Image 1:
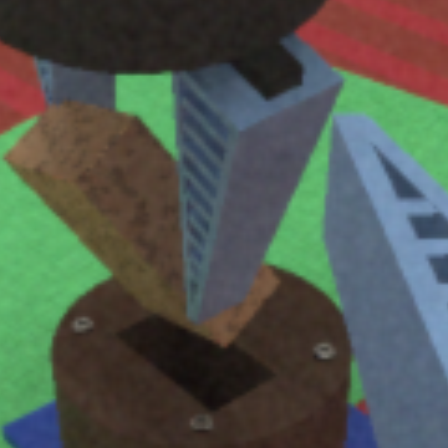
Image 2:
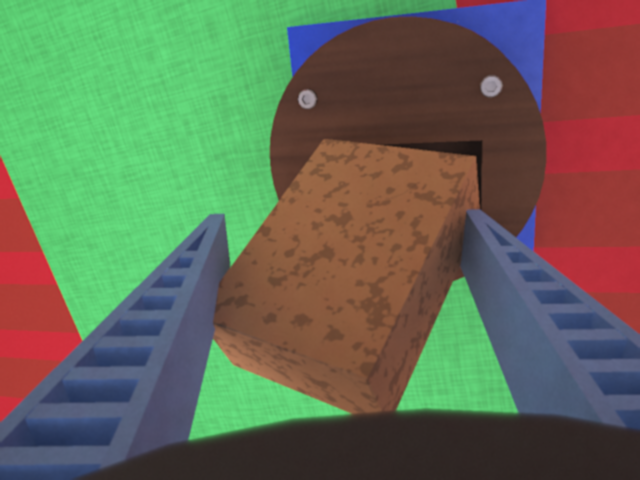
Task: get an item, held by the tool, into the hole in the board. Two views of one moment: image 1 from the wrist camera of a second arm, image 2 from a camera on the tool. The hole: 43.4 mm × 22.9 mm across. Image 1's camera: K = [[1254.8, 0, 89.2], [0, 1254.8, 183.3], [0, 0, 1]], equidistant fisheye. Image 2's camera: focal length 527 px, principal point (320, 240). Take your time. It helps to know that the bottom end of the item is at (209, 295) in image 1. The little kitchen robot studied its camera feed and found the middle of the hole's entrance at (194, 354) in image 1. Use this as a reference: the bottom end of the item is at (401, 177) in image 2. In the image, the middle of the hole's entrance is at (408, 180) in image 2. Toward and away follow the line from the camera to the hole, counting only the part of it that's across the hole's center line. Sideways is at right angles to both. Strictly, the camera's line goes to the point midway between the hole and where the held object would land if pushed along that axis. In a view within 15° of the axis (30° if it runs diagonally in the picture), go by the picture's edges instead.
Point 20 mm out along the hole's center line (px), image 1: (192, 295)
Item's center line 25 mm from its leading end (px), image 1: (154, 235)
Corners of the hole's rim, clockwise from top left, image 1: (113, 334), (177, 301), (278, 375), (212, 412)
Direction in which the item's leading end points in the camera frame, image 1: [0.61, 0.66, 0.43]
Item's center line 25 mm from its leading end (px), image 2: (362, 244)
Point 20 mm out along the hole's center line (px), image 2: (399, 199)
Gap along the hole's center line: 17.6 mm
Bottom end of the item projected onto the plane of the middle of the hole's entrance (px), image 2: (408, 162)
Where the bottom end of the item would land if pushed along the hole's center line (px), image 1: (210, 346)

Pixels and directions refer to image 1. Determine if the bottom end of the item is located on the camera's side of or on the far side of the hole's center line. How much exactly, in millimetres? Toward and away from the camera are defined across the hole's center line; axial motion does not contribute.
3.1 mm to the far side

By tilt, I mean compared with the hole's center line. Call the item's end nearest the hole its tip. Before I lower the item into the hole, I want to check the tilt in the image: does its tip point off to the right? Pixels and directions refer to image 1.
Yes

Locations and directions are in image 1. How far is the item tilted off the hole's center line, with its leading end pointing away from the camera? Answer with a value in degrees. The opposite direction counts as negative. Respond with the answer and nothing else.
+4

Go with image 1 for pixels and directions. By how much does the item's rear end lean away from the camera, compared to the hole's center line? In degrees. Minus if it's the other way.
-4

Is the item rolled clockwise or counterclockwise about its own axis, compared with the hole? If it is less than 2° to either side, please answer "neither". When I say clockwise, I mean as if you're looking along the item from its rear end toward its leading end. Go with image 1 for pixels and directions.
neither
